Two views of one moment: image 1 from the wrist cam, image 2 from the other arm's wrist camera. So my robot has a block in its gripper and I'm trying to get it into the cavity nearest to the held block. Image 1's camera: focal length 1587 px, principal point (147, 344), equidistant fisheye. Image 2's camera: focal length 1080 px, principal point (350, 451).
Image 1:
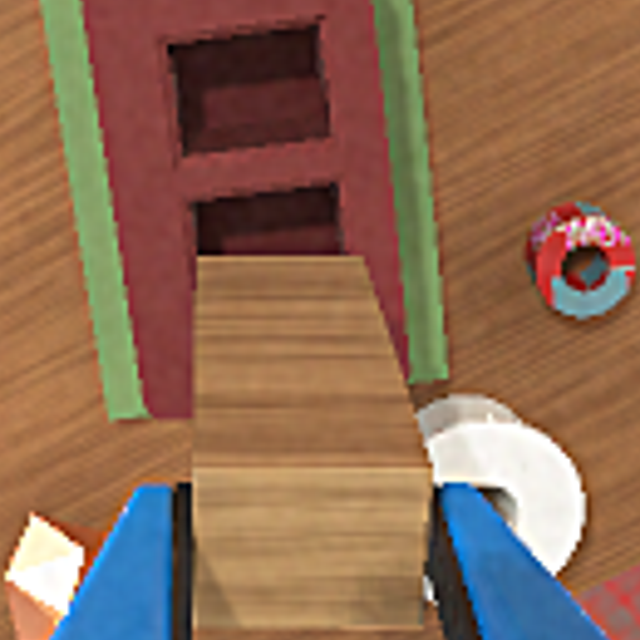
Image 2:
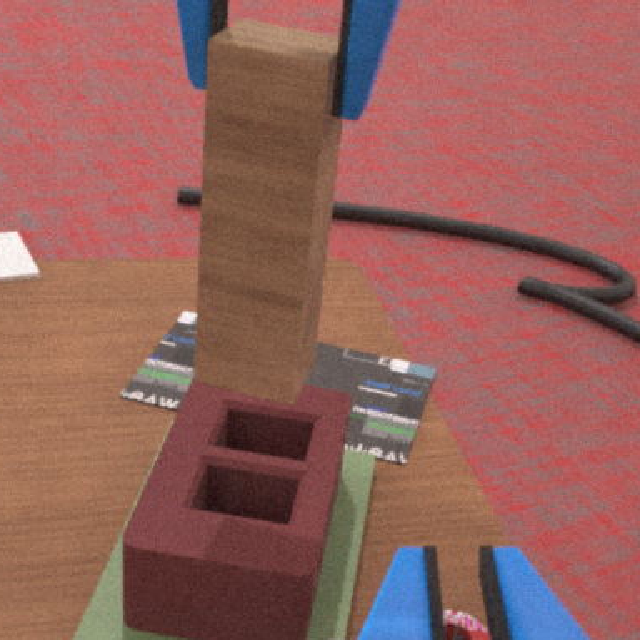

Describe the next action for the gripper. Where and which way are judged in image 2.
Roll the block 7.4 degrees counterclockwise, as seen from its tail end. Then guide it straight in.
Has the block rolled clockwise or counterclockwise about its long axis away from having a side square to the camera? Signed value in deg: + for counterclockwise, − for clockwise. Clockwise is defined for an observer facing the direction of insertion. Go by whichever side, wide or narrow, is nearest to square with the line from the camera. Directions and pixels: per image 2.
-15.8
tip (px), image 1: (278, 314)
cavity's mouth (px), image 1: (271, 249)
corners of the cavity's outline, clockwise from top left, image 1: (189, 204), (339, 185), (351, 294), (204, 312)
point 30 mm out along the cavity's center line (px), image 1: (280, 315)
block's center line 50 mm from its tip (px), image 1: (300, 470)
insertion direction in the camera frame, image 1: [0.03, -0.34, 0.94]
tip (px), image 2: (254, 375)
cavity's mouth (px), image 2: (247, 488)
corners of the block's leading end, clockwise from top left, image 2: (220, 346), (313, 368), (292, 406), (193, 382)
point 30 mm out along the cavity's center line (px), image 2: (256, 376)
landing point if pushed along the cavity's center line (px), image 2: (246, 487)
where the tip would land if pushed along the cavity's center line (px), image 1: (268, 247)
